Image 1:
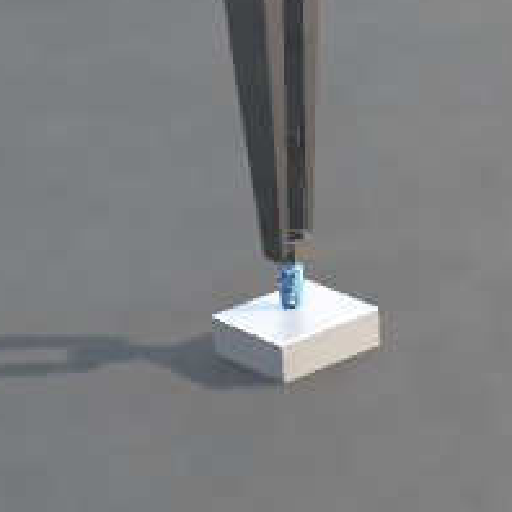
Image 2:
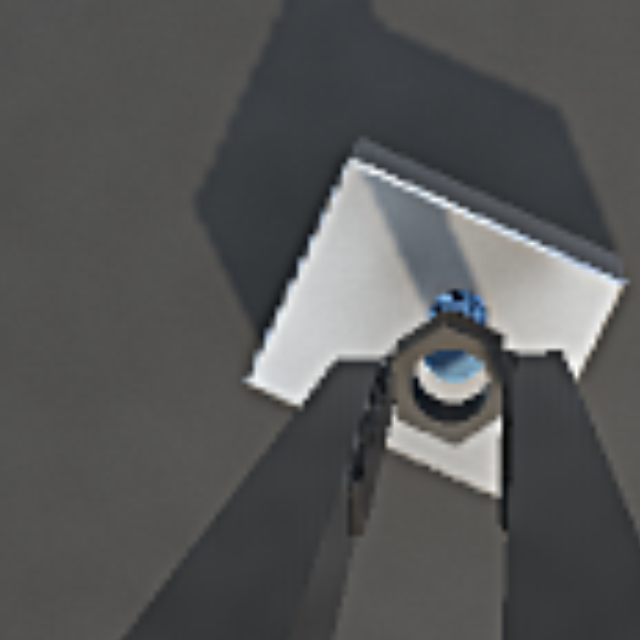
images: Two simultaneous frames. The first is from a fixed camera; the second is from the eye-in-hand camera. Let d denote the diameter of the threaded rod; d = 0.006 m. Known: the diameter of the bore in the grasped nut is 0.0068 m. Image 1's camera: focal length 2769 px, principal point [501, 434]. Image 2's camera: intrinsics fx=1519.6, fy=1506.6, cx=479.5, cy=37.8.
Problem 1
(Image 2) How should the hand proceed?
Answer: It's lined up and straight, so slide it straight on.
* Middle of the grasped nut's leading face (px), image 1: [290, 256]
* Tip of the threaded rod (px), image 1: [289, 265]
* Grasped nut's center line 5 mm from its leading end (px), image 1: [289, 236]
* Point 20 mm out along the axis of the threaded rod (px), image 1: [284, 186]
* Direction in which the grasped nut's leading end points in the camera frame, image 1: [0.03, 0.90, 0.43]
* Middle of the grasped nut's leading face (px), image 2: [453, 365]
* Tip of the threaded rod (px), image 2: [454, 353]
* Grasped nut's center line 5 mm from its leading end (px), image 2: [450, 386]
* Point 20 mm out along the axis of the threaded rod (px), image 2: [440, 440]
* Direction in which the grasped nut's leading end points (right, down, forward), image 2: [0.04, -0.14, 0.99]
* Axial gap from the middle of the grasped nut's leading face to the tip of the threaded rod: 2.3 mm
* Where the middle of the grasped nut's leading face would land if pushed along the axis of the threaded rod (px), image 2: [454, 356]
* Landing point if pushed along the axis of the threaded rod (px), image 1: [291, 265]
